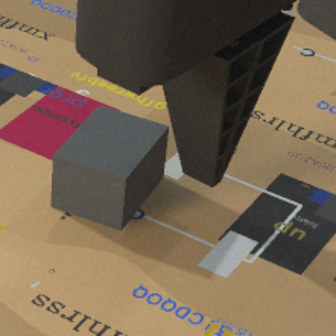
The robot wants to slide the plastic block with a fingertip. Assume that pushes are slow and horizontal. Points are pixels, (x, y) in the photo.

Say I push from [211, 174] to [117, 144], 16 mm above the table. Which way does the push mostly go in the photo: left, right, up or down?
left

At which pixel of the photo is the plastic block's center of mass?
[110, 166]

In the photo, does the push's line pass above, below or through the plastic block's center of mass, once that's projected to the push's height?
Above it

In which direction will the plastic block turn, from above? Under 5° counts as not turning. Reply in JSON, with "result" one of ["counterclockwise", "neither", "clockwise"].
{"result": "counterclockwise"}
